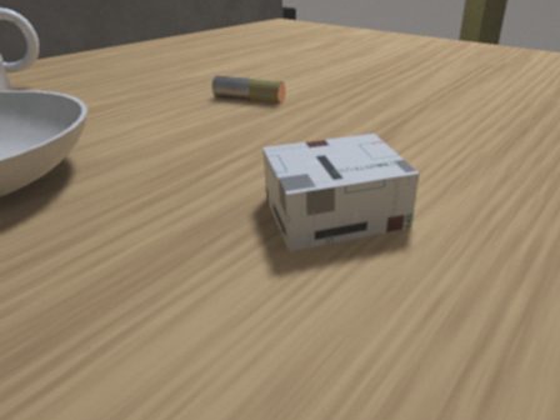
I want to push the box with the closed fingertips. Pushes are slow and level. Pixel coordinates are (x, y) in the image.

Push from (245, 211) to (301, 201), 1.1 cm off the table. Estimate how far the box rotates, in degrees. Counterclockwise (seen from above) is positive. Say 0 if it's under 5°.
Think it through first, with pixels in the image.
In the image, it goes mostly right.
The center of mass is at (335, 186). Projected to the push's height, it's at (335, 195).
The push's line passes through the center of mass.
Pushing right, through the center of mass, slides it with almost no turn.
Answer: 0
